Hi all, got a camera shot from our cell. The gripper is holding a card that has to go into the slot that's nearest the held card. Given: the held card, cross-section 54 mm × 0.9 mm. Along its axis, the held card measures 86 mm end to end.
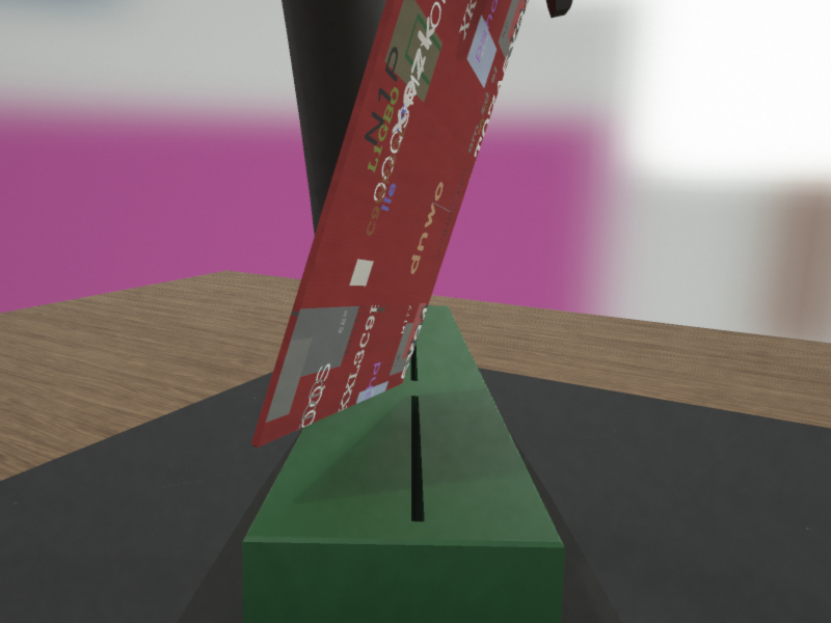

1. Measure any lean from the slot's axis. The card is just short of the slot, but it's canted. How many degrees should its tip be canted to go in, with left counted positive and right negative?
-17°
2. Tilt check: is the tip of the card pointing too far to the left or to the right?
left
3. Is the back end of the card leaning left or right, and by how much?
Right, 17°
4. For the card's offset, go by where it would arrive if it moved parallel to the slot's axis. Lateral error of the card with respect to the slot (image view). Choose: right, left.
Left
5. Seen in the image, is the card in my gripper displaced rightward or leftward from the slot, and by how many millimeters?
Leftward, 11 mm
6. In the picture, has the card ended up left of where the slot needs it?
Yes
